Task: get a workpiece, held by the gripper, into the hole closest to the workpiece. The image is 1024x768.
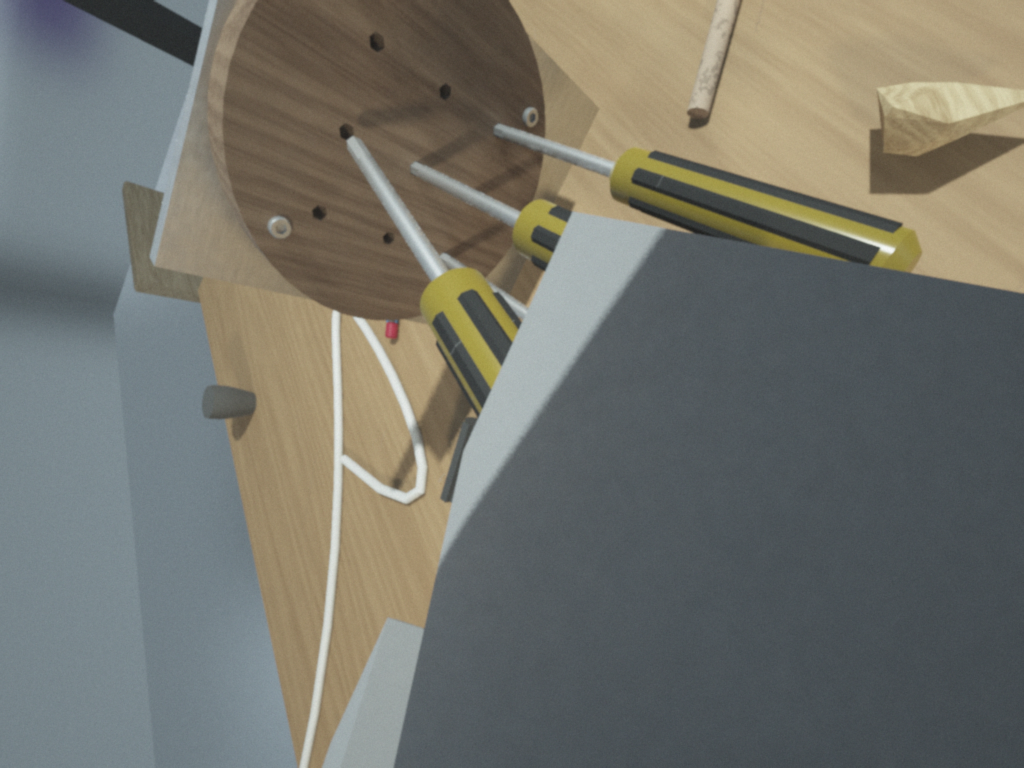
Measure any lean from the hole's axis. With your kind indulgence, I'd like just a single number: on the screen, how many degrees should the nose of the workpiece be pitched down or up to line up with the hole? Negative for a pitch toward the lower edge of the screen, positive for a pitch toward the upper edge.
-15.5°
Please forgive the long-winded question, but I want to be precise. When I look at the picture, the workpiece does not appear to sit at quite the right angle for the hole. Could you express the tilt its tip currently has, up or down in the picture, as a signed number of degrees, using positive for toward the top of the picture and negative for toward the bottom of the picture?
+15.5°
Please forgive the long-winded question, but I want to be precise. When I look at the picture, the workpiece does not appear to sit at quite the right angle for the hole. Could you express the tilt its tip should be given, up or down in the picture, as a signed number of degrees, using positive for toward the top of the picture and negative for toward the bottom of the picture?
-15.5°
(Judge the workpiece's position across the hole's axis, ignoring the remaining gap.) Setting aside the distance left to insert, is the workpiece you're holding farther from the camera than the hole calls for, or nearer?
Nearer
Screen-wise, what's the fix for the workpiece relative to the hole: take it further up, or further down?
Take it further up on the screen.
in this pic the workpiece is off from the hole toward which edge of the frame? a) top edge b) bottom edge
b
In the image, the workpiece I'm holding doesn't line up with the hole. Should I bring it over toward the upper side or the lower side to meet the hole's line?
upper
